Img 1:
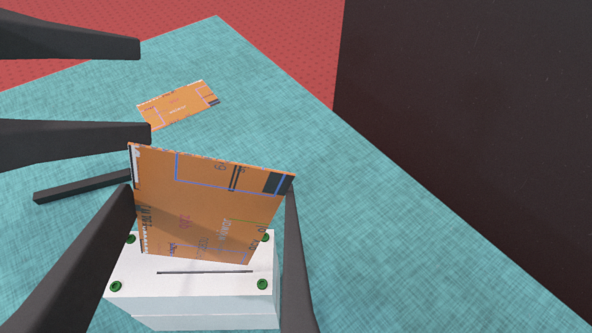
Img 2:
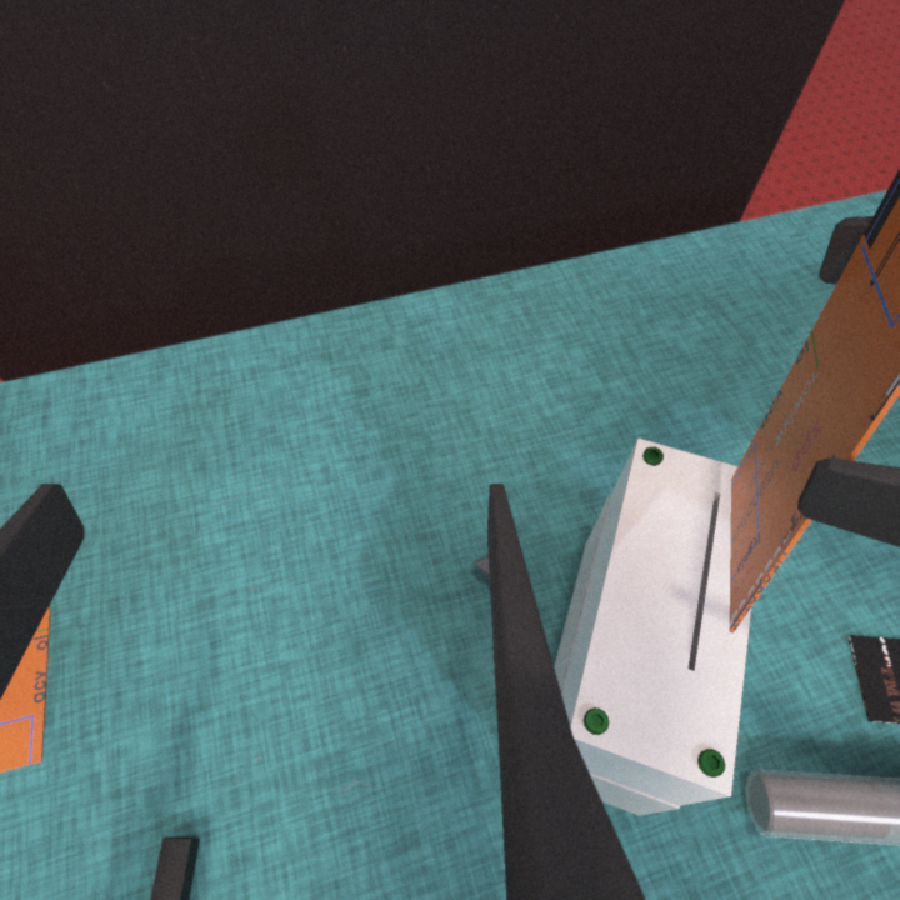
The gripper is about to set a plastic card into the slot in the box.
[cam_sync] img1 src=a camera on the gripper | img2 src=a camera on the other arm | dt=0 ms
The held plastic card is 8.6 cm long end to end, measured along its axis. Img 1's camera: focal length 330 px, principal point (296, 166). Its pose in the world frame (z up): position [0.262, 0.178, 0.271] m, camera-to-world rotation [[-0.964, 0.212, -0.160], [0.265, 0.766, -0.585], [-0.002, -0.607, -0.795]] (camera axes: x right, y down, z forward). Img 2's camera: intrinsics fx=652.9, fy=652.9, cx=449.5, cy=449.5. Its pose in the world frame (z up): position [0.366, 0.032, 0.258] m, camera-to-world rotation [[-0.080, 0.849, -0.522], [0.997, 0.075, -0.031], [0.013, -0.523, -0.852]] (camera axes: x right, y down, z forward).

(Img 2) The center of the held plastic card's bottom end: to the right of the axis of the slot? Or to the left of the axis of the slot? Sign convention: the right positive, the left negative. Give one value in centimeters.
0.00

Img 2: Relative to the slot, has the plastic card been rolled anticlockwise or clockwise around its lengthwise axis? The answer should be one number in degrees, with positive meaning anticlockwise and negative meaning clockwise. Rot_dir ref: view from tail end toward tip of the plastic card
-1

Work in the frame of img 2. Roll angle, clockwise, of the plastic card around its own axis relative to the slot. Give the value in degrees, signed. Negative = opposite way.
1

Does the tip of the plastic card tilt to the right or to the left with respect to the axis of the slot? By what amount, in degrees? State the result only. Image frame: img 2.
Left, 5°

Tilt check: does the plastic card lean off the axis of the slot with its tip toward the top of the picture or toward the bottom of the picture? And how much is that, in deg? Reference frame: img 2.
Down, 17°

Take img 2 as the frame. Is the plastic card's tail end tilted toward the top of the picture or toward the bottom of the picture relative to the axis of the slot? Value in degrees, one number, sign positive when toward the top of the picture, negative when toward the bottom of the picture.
17
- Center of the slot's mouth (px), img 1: (204, 272)
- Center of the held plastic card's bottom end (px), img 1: (196, 259)
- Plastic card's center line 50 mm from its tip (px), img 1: (205, 212)
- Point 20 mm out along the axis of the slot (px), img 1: (196, 258)
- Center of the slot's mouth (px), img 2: (705, 574)
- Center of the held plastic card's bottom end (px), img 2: (731, 547)
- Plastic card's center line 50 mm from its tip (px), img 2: (827, 387)
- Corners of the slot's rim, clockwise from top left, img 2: (714, 493), (720, 495), (694, 669), (688, 666)
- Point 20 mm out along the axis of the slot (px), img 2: (732, 546)
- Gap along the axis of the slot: 1.94 cm
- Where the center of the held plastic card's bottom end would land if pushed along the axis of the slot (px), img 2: (705, 575)
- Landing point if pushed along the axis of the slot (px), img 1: (204, 272)
